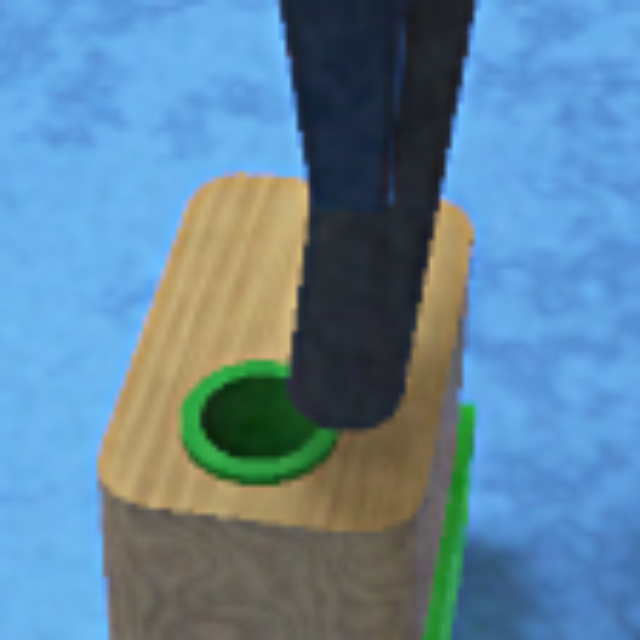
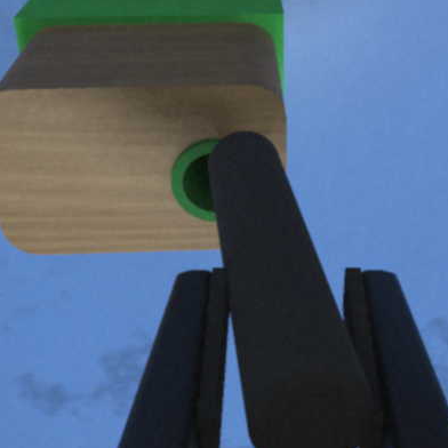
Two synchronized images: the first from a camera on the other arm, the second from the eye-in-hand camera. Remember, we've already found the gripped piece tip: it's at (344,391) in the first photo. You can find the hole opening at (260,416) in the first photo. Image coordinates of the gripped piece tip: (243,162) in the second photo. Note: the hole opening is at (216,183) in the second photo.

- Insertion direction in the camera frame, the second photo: [-0.05, -0.48, 0.88]
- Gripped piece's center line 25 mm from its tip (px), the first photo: (367,244)
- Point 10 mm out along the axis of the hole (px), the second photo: (216,207)
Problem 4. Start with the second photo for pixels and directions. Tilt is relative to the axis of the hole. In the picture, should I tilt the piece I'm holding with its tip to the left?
No
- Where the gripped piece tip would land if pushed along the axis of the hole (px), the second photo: (242,135)
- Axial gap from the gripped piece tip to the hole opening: 12 mm
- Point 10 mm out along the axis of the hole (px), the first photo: (260,357)
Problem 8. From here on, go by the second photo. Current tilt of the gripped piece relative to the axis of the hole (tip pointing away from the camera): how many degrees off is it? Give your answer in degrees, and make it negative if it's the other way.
5
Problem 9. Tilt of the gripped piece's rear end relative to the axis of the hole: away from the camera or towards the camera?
Towards
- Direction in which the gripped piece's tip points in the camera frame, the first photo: [-0.16, 0.73, 0.67]
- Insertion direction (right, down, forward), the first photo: [-0.08, 0.80, 0.60]
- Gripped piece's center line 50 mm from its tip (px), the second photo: (282,307)
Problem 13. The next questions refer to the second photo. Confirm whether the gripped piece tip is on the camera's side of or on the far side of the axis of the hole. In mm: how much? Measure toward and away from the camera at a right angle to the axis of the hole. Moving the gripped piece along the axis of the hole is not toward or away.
Camera's side, 11 mm
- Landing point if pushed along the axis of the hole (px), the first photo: (342,462)
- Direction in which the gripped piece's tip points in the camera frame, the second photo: [-0.14, -0.39, 0.91]
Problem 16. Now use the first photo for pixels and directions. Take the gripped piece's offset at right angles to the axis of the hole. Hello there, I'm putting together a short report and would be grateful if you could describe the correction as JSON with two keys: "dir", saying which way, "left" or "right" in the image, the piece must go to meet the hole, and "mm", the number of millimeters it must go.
{"dir": "left", "mm": 10}
